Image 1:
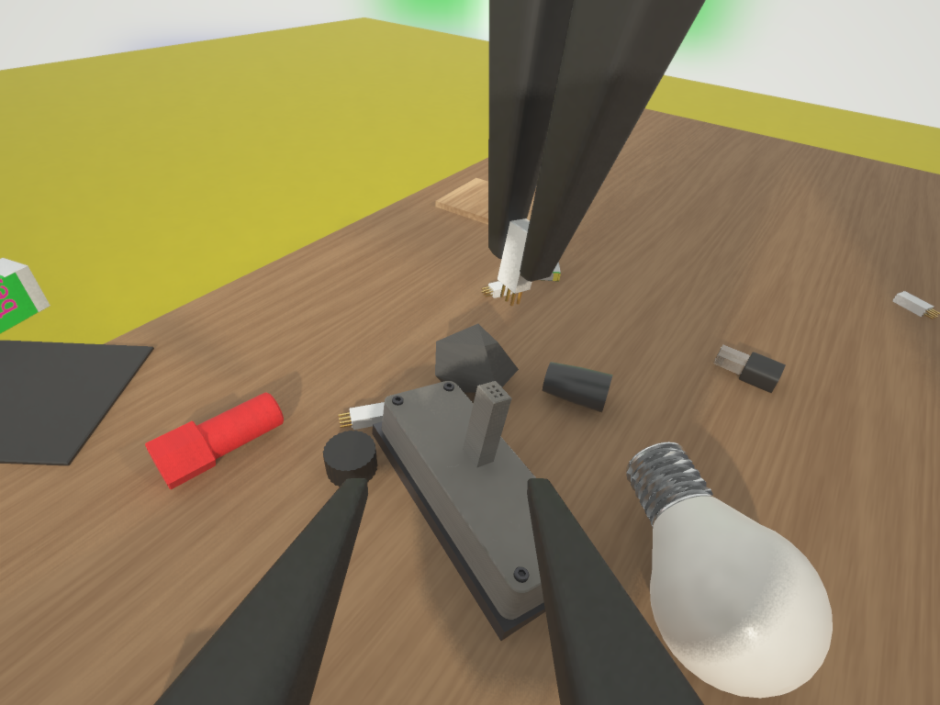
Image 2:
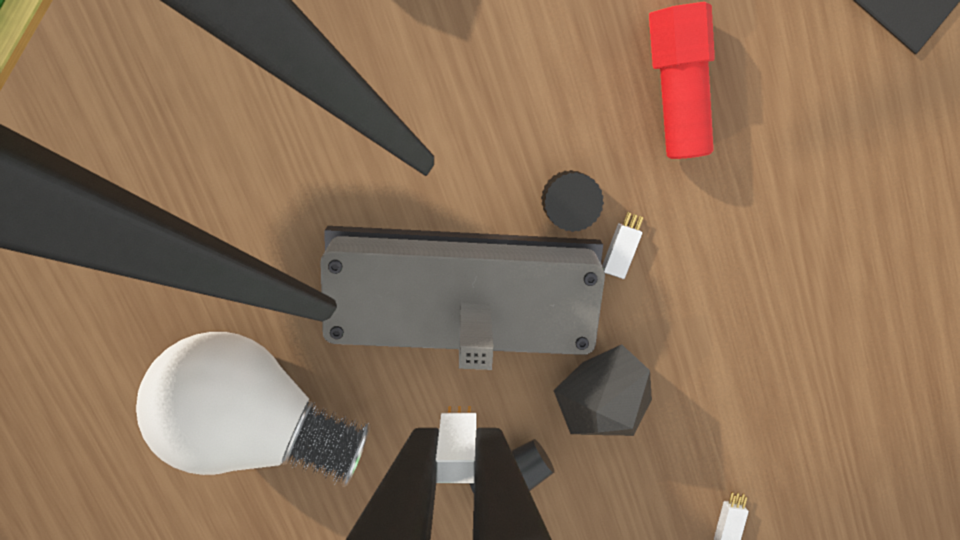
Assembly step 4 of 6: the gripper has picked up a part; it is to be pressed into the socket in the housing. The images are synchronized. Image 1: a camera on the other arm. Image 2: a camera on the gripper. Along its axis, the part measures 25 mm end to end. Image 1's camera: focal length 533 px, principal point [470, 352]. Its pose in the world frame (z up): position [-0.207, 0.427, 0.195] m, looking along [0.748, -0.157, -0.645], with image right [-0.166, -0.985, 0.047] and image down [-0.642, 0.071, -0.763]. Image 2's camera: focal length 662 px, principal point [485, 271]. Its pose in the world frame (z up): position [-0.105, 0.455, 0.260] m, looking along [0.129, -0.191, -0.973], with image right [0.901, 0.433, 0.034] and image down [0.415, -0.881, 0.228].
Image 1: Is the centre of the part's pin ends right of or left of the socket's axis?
left
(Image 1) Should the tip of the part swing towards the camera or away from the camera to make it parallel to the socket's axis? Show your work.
If it were straight, the part would be seen about 61° from end-on
It's seen about 59° from end-on
Its tail end leans 61 - 59 = 2° towards the camera, so its tip points away from the camera
Final answer: towards
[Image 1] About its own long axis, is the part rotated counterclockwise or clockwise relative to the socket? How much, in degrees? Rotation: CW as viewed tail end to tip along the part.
counterclockwise, 4°
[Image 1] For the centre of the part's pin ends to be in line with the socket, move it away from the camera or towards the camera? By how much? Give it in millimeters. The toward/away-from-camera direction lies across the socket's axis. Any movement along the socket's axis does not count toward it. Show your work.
Image 1: tip at [509, 300], socket at [494, 391]
Image 2: tip at [459, 411], socket at [476, 358]
Let g be the gap along the axis, d the offset away from image 1's camera, and s the offset to the right in image 1
s ≈ -2.8 mm
In image 1 it looks 28.7 mm out along the axis: 0.78 g + 0.62 d + 0.01 s = 28.7
In image 2 it looks -4.6 mm across the axis (right is positive): 0.67 d - 0.74 s = -4.6
Solving: g = 44.7 mm, d = -10.0 mm
Final answer: away, 10.0 mm
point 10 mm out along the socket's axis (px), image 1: [500, 370]
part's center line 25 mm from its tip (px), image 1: [527, 226]
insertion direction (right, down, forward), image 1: [-0.17, 0.80, 0.57]
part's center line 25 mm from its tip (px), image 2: [455, 471]
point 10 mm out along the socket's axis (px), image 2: [476, 374]
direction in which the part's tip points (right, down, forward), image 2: [0.00, -0.34, 0.94]
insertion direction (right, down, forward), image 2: [-0.03, -0.37, 0.93]
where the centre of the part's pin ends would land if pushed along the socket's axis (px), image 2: [461, 333]
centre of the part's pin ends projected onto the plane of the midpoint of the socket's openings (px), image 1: [483, 405]
